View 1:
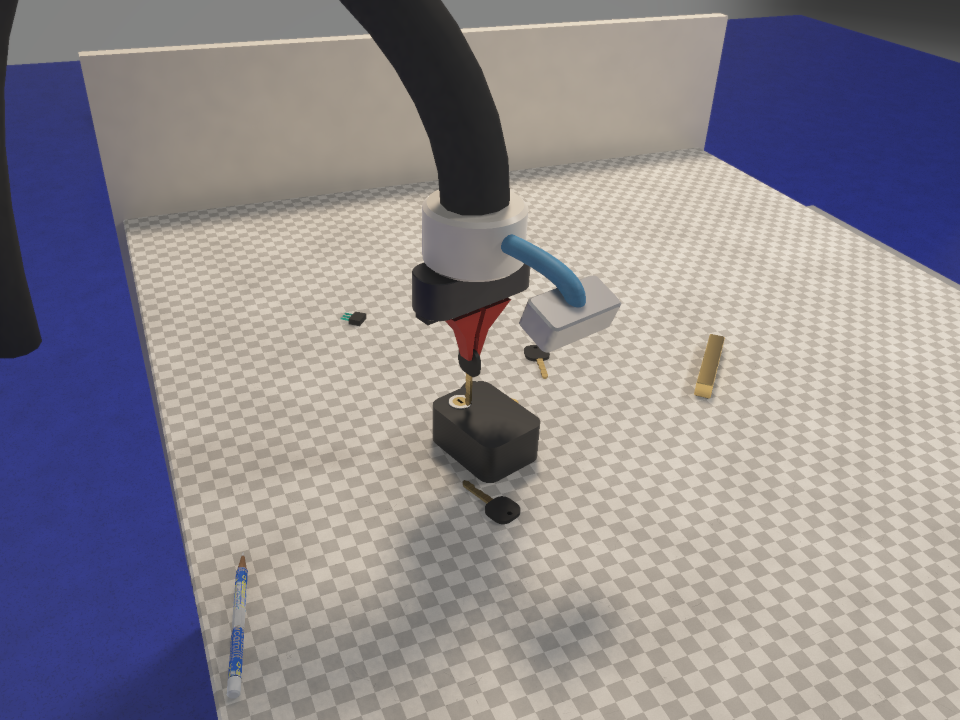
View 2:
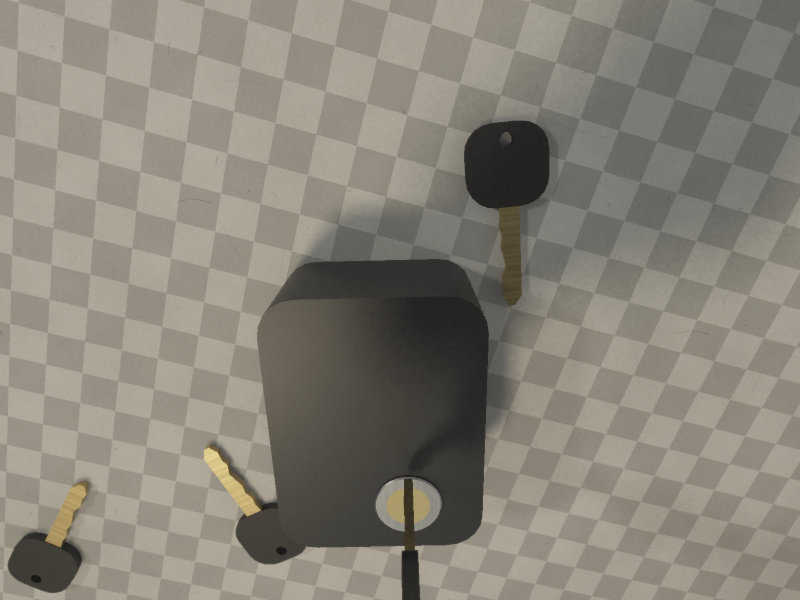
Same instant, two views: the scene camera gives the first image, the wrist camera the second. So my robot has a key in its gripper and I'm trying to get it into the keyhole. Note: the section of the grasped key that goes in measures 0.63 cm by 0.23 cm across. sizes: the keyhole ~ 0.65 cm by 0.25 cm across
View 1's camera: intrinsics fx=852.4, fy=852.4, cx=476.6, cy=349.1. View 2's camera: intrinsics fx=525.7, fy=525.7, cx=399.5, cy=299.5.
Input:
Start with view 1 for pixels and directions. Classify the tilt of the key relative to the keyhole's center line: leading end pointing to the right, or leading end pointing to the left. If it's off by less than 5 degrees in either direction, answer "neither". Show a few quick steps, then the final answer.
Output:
Leading end at (467, 405)
30 mm back along its center line: (469, 373)
If it were straight, that would be at (469, 373)
The difference has a component of 0.0 px to the left
At about 1.29 px/mm, that's 0.0 / 1.29 = 0.0 mm
Its tail end leans asin(0.0 / 30) = 0° that way
Answer: neither
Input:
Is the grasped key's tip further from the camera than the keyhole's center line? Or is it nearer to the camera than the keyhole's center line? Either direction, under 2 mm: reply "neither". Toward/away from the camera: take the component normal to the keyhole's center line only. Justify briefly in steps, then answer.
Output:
View 1: leading end at (467, 405), keyhole at (460, 401)
View 2: leading end at (408, 481), keyhole at (408, 505)
Let g be the gap along the axis, d the offset away from view 1's camera, and s the offset to the right in view 1
s ≈ 6.3 mm
In view 1 it looks -2.8 mm out along the axis: 0.81 g + 0.59 d = -2.8
In view 2 it looks 0.2 mm across the axis (right is positive): -0.64 d - 0.77 s = 0.2
Solving: g = 2.3 mm, d = -7.9 mm
Answer: Nearer
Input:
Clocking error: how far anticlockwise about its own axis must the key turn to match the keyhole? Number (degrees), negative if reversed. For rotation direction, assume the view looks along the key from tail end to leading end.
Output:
0
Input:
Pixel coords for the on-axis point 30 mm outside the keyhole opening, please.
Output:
(460, 370)
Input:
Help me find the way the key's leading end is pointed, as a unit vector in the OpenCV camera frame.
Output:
[-0.03, 0.84, 0.54]
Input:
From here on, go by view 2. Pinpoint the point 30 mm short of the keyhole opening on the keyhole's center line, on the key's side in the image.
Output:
(410, 599)
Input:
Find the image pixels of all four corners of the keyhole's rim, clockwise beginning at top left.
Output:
(403, 496), (412, 496), (412, 515), (403, 515)
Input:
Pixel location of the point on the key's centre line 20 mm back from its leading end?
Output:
(409, 538)
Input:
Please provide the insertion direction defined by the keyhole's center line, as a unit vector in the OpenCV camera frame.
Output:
[0.00, -0.33, 0.94]
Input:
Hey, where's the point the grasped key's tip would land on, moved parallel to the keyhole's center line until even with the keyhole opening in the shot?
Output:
(408, 476)
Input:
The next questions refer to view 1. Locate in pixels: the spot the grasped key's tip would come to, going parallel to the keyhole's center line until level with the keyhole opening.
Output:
(467, 407)
